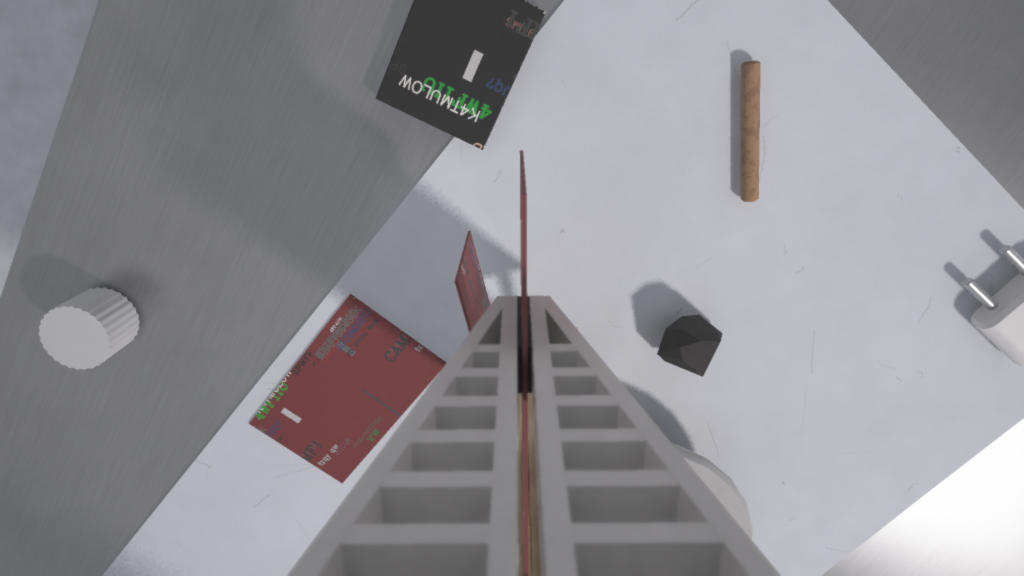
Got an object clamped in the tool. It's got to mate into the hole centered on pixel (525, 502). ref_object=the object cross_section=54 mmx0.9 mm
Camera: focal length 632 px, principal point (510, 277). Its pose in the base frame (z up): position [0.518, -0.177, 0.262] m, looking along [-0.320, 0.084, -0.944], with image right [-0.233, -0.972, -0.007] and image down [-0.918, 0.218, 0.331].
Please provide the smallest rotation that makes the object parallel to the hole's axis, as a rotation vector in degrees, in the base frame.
[0, 0, 13]

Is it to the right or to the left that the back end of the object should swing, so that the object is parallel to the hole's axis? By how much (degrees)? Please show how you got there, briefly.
Leading end at (524, 509)
50 mm back along its center line: (523, 326)
If it were straight, that would be at (474, 332)
The difference has a component of 48.4 px to the right
At about 4.41 px/mm, that's 48.4 / 4.41 = 11.0 mm
Its back end leans asin(11.0 / 50) = 13° that way, so its leading end points to the left
=> Left, 13°

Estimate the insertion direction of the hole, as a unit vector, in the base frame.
[-1.00, 0.00, 0.00]

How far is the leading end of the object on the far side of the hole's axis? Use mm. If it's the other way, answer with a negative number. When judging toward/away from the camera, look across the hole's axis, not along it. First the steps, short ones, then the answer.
Leading end at (524, 509), hole at (525, 502)
Gap along the axis ≈ 0.4 mm
Pushed straight in, it lands at (525, 510)
Its miss has a component of 7.9 px nearer to the camera
Scale that way ≈ 2.57 px/mm
Offset = 7.9 / 2.57 = 3.1 mm
=> -3.1

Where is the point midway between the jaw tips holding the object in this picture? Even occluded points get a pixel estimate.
(523, 316)

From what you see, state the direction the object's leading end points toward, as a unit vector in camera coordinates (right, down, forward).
[0.01, 0.95, 0.32]
